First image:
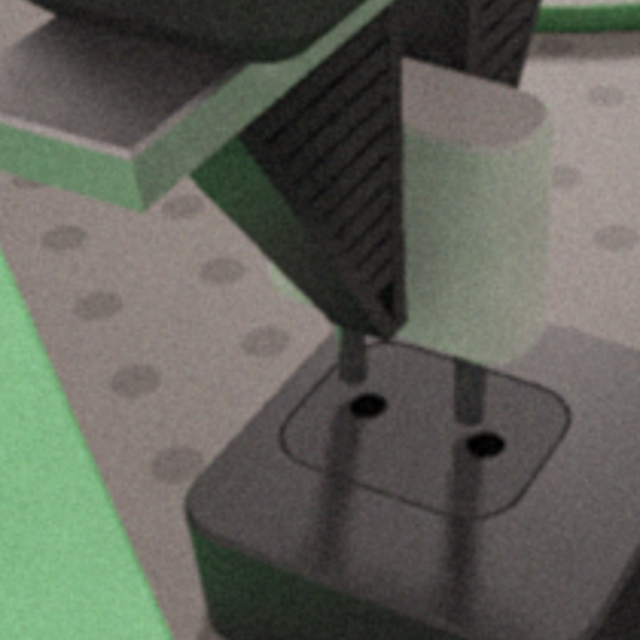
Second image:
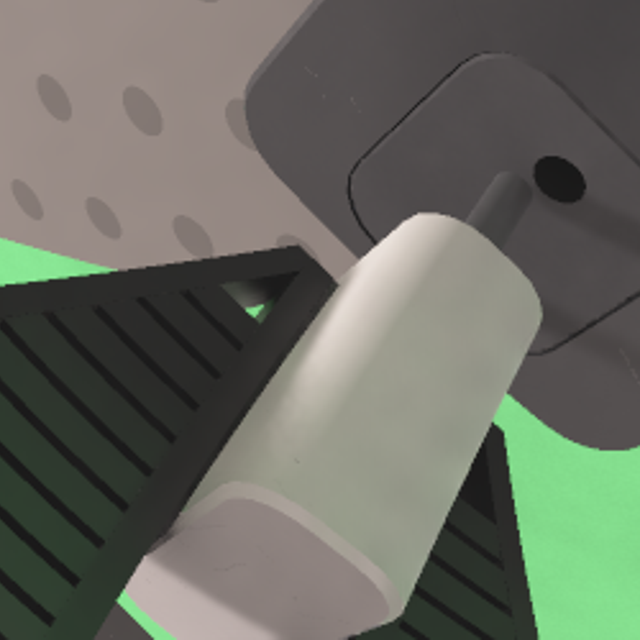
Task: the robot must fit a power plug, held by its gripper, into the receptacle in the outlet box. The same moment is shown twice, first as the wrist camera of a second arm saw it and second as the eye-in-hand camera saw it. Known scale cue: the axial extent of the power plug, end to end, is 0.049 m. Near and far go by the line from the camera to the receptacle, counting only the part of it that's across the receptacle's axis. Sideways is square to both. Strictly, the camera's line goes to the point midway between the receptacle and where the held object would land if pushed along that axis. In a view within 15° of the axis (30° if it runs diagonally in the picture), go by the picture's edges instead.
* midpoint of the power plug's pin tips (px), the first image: [410, 398]
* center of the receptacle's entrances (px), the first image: [426, 425]
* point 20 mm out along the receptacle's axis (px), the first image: [419, 312]
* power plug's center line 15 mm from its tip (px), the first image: [407, 314]
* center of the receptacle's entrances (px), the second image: [507, 220]
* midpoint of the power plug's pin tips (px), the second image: [464, 227]
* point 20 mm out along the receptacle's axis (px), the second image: [426, 349]
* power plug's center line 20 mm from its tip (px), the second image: [381, 354]
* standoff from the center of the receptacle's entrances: 2 mm
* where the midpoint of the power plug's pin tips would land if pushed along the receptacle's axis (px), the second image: [470, 218]
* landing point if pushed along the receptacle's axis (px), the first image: [411, 406]
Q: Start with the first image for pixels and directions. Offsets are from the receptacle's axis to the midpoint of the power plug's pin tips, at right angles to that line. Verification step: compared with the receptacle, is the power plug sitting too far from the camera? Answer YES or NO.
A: YES
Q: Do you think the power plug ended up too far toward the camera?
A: No
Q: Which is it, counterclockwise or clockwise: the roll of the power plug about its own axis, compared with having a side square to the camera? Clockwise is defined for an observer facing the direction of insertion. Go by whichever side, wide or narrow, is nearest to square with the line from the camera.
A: clockwise
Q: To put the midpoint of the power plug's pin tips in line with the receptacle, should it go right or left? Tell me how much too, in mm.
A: 2 mm right
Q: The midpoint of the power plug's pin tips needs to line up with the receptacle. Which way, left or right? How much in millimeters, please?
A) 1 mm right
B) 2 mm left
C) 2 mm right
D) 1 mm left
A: C
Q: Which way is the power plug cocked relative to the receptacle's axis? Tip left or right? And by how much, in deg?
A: 1° left
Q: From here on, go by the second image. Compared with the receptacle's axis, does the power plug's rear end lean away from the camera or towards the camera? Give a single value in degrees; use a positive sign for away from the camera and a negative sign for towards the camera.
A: -1
